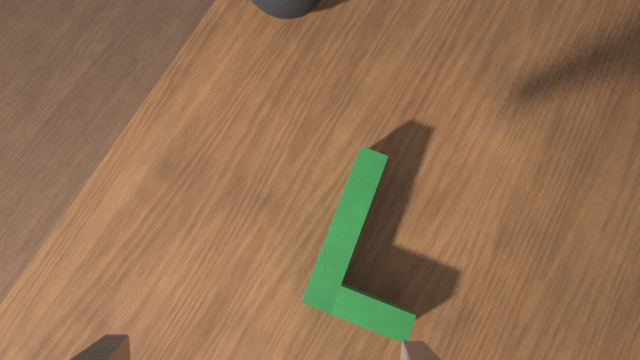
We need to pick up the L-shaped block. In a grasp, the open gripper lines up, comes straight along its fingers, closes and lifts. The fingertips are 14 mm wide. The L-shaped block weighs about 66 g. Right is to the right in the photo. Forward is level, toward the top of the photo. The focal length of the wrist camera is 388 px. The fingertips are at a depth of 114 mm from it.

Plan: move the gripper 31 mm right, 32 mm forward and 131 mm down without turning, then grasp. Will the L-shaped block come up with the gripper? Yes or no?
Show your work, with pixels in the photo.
Open fingertips: (275, 242) and (398, 245)
Their height above the table: 10 mm
Way in: clear.
The fingers overlap it by 23 mm from their tips.
Width at the pads: 25 mm
Once gripped, the pads press on it head-on.
Weight: about 66 g
Center of mass: (352, 253)
The pads can hold that.
Answer: Yes
